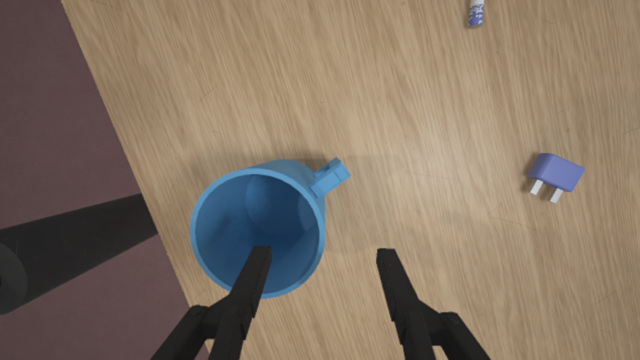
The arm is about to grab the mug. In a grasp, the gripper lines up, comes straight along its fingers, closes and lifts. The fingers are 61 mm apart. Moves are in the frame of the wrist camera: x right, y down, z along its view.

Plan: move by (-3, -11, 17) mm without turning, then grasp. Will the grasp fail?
No.

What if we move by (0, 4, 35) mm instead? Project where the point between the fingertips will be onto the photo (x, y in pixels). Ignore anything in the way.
(323, 244)

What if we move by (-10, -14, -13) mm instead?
(305, 234)

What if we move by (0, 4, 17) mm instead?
(323, 251)

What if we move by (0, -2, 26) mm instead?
(323, 240)
